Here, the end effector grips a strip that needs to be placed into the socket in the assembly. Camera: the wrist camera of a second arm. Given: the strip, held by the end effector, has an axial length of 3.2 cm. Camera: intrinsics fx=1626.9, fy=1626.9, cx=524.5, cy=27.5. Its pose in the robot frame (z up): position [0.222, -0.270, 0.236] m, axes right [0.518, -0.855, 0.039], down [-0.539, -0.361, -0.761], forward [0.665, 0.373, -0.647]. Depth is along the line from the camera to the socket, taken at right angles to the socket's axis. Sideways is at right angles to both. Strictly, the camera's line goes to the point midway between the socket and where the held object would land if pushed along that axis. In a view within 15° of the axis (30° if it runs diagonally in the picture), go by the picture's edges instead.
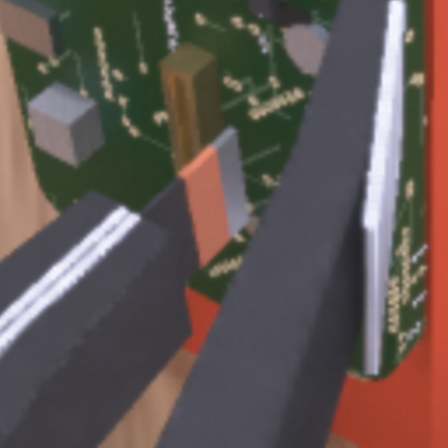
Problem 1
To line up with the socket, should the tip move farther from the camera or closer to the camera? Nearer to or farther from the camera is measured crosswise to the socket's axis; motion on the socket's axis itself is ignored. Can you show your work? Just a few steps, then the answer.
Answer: Tip at [239, 175], socket at [183, 129]
Gap along the axis ≈ 2.4 mm
Pushed straight in, it lands at [251, 164]
Its miss has a component of 25.1 px closer to the camera
Scale that way ≈ 3.83 px/mm
Offset = 25.1 / 3.83 = 6.6 mm
Final answer: Farther
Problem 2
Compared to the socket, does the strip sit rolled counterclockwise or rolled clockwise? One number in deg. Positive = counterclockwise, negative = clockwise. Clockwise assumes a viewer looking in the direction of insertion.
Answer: 0
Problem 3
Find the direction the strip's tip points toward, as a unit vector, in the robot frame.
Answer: [1.00, -0.02, 0.04]
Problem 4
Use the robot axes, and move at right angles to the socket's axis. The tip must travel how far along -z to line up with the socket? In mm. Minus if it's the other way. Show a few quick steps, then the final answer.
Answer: Move down in the image ≈ -9.8 mm, along [0.00, -0.81, -0.58]
Move farther from the camera ≈ 6.6 mm, along [0.00, 0.58, -0.81]
z: -9.8 × -0.58 + 6.6 × -0.81 = 0.3 mm
Final answer: -0.3
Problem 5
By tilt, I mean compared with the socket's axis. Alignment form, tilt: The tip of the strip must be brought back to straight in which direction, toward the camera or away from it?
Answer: The tip must be brought back 3° away from the camera.
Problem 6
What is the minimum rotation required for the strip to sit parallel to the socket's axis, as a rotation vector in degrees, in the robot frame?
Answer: [0, 2, 1]
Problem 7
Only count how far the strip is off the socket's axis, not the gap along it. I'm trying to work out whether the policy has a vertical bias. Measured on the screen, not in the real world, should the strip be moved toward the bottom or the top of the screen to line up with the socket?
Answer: Top
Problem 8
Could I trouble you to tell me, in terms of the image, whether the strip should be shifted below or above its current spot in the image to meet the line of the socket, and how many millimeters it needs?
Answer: Above, 9.8 mm
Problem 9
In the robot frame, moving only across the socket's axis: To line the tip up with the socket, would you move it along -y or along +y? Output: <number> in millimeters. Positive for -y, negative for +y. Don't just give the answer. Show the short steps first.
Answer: Move down in the image ≈ -9.8 mm, along [0.00, -0.81, -0.58]
Move farther from the camera ≈ 6.6 mm, along [0.00, 0.58, -0.81]
y: -9.8 × -0.81 + 6.6 × 0.58 = 11.8 mm
Final answer: -11.8
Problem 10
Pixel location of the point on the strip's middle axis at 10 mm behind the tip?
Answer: [190, 222]
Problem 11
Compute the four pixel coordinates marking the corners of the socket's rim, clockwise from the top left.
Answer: [171, 76], [182, 81], [195, 180], [184, 174]
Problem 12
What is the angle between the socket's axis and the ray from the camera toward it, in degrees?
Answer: 59°
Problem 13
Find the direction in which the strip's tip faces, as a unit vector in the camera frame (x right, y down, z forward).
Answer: [0.54, -0.56, 0.63]
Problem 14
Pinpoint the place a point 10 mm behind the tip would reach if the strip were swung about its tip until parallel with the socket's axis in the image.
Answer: [191, 221]
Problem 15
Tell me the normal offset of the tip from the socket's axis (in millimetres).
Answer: 11.8 mm
